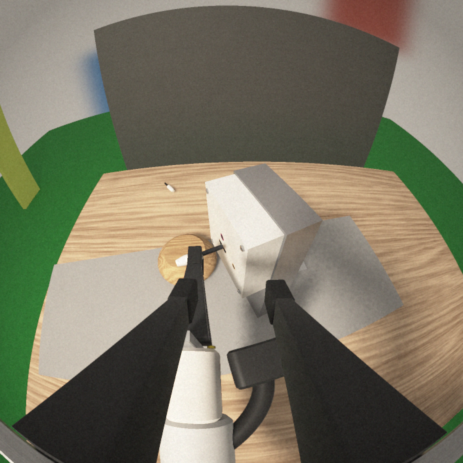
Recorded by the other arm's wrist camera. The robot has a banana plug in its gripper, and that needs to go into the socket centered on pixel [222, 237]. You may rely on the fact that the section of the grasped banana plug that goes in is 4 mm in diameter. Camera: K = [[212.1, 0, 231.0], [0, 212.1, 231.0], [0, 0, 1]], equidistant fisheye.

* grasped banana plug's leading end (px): (222,246)
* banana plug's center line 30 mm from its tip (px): (187,259)
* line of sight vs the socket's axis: 77°
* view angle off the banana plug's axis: 78°
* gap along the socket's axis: 3.3 mm
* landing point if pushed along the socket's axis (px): (226,244)
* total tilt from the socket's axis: 1°
